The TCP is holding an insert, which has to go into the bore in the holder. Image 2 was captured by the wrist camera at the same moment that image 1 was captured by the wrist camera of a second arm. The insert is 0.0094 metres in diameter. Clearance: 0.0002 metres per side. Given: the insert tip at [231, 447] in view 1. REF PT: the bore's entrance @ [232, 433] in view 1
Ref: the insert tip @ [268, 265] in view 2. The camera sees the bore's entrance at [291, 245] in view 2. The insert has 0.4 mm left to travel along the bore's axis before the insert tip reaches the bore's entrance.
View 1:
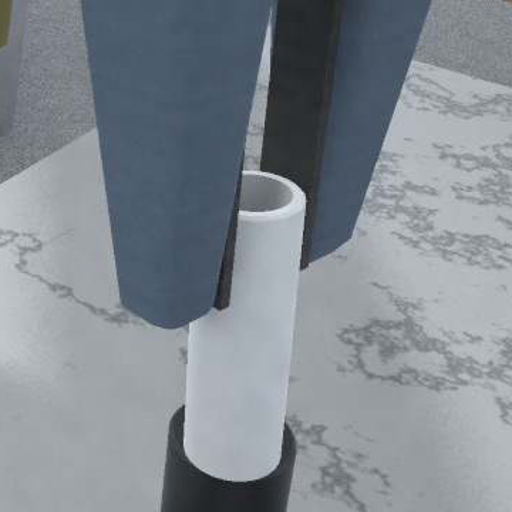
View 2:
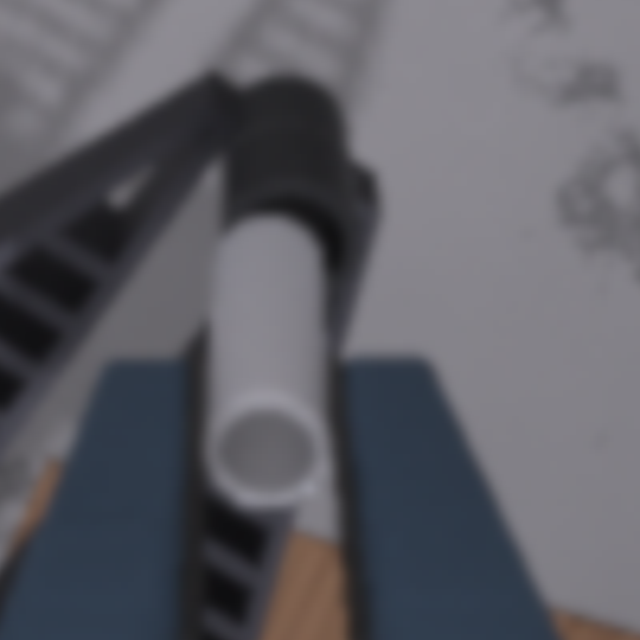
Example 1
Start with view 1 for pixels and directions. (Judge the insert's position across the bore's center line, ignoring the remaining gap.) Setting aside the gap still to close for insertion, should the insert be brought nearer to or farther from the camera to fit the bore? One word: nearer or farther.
farther
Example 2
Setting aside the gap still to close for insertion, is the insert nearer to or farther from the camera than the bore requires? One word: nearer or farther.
nearer
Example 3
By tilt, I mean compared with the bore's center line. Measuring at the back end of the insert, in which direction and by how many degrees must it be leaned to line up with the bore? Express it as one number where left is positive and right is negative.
-2.7°
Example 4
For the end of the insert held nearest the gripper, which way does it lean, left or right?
left
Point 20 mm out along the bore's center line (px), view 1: [255, 266]
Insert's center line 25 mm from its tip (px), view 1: [248, 228]
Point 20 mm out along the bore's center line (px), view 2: [299, 376]
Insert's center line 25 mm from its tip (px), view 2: [267, 424]
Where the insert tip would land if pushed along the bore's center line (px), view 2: [268, 263]
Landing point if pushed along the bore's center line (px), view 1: [231, 450]
